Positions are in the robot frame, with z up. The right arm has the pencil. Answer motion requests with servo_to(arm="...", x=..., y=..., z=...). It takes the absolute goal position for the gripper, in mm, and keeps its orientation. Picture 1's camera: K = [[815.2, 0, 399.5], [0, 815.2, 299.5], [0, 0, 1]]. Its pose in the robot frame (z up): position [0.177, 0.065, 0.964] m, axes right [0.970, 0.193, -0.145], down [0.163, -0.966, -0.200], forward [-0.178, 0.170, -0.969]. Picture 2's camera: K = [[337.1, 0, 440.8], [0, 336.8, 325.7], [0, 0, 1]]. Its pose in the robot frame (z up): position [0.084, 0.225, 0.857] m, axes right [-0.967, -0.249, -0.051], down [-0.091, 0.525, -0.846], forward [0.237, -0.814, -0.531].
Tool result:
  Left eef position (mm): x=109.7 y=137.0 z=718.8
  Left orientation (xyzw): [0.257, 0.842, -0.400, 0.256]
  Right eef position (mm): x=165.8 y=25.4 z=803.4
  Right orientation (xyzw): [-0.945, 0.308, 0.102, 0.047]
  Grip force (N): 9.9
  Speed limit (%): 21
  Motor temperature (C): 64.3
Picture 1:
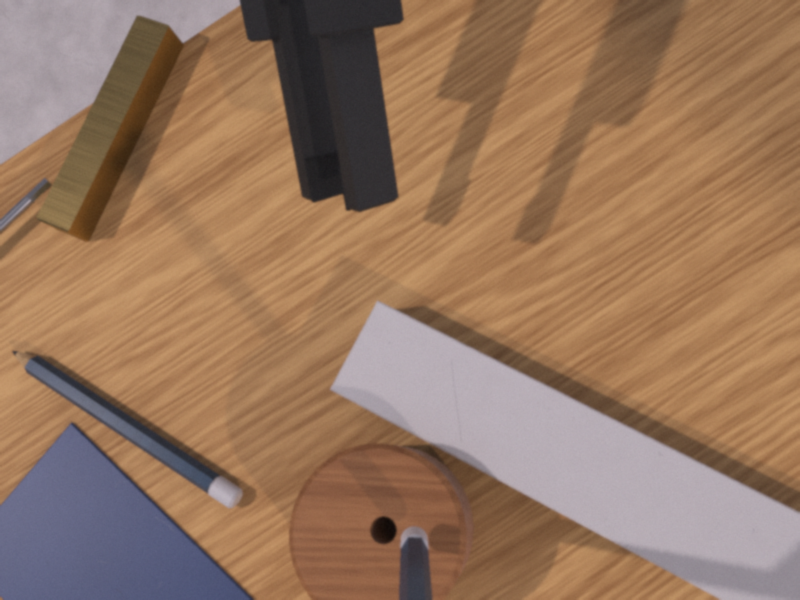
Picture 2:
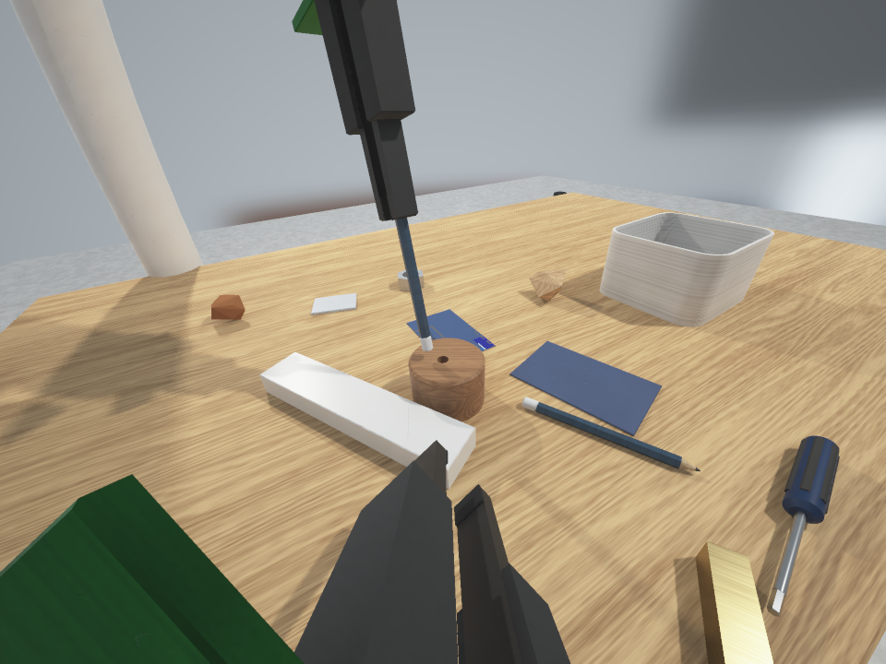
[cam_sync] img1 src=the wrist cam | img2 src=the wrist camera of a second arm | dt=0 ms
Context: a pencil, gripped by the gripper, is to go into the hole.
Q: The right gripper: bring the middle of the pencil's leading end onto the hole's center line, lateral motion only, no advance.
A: servo_to(arm="right", x=155.1, y=25.2, z=803.4)
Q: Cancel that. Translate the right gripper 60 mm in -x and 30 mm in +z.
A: servo_to(arm="right", x=105.8, y=25.4, z=833.4)
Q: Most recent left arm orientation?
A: [0.257, 0.842, -0.400, 0.256]
